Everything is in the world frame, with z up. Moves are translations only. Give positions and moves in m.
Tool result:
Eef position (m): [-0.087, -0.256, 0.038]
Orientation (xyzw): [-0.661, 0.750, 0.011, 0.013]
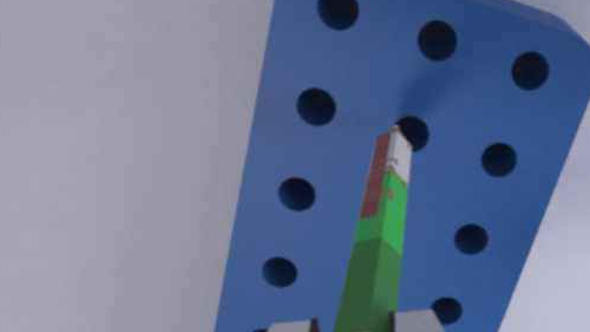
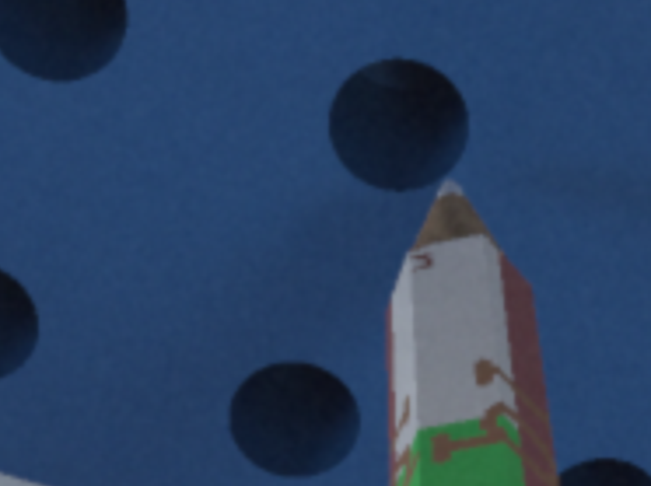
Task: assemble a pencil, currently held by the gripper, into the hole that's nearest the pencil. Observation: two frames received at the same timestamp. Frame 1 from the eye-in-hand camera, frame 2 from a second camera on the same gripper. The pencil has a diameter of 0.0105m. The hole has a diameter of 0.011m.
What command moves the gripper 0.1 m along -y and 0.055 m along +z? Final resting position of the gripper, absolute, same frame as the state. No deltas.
[-0.087, -0.356, 0.093]
